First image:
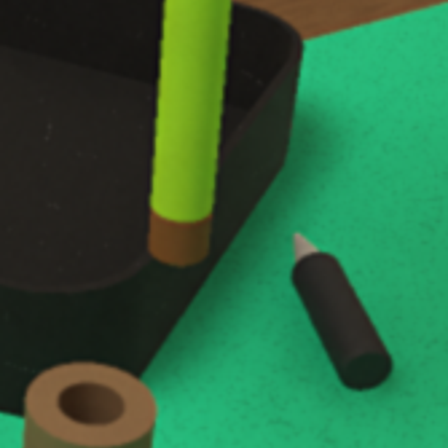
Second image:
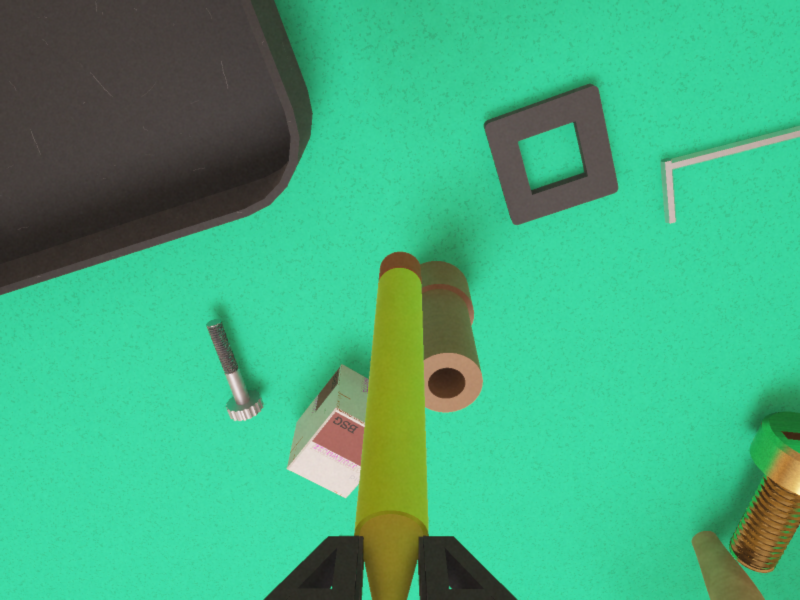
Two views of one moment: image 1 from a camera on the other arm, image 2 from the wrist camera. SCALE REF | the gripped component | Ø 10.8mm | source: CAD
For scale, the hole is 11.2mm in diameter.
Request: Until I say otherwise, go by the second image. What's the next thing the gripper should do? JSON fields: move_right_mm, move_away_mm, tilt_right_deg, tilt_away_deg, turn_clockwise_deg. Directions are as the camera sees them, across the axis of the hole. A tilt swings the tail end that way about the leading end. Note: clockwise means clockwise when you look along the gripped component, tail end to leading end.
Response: {"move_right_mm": 10.1, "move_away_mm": 41.1, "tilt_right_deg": 2, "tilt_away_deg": -2, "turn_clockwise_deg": 0}
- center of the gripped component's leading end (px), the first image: [178, 252]
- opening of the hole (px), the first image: [91, 403]
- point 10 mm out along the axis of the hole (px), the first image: [96, 354]
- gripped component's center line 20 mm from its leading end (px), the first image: [185, 159]
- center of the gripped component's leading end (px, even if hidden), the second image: [400, 268]
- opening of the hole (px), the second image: [446, 383]
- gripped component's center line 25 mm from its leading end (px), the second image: [398, 318]
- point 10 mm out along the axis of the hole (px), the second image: [449, 403]
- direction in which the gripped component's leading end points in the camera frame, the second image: [0.02, -0.50, 0.87]
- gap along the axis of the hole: 5.0 mm
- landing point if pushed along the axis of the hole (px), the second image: [400, 260]
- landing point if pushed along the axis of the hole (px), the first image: [175, 275]

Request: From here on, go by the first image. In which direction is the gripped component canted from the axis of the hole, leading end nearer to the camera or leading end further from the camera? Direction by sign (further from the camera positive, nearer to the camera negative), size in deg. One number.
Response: 1
